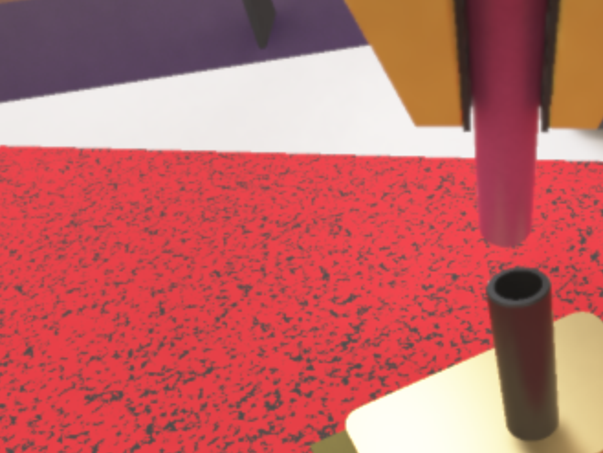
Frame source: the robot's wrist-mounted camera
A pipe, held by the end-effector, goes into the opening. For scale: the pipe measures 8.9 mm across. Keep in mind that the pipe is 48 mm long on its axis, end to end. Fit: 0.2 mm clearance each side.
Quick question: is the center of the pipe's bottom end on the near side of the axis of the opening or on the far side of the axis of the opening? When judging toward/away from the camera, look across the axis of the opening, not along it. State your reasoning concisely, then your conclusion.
Tip at [505, 224], opening at [518, 284]
Gap along the axis ≈ 14.3 mm
Pushed straight in, it lands at [513, 294]
Its miss has a component of 8.9 px to the near side
Scale that way ≈ 3.29 px/mm
Offset = 8.9 / 3.29 = 2.7 mm
Final answer: Near side
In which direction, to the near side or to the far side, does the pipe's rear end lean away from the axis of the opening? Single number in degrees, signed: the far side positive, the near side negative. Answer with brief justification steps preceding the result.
If it were straight, the pipe would be seen about 59° from end-on
It's seen about 37° from end-on
Its rear end leans 59 - 37 = 22° to the near side, so its tip points to the far side
Final answer: -22
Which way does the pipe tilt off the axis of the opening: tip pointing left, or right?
Left
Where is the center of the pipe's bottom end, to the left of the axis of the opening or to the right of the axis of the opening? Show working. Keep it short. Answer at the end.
Tip at [505, 224], opening at [518, 284]
Gap along the axis ≈ 14.3 mm
Pushed straight in, it lands at [513, 294]
Its miss has a component of 6.0 px left
Scale that way ≈ 5.43 px/mm
Offset = 6.0 / 5.43 = 1.1 mm
Final answer: Left
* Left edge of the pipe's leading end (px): [478, 226]
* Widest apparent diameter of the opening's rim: 49 px
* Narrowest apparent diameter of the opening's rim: 30 px
